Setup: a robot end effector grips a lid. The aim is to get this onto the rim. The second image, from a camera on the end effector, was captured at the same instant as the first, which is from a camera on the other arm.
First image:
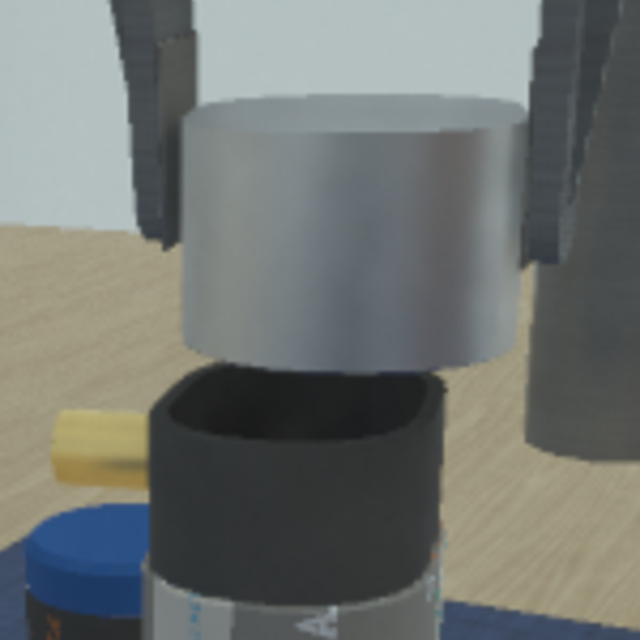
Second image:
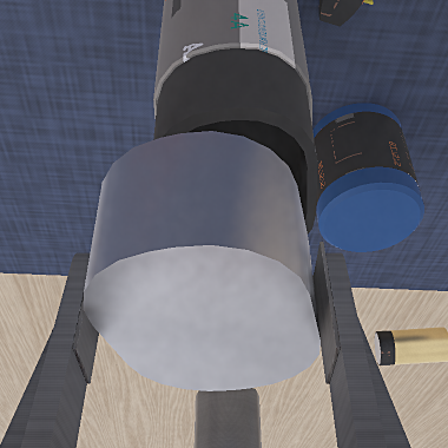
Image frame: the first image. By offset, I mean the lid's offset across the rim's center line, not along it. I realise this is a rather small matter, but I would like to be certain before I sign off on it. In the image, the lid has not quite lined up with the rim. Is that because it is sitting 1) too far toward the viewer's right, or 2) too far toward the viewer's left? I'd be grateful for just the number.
1
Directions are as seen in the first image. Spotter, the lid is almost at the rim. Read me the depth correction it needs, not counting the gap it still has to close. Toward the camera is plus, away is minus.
-2.6 mm
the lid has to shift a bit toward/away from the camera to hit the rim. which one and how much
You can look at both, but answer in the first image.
away, 2.6 mm
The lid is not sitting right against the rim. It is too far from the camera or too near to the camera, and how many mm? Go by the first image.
Too near to the camera, by 2.6 mm.
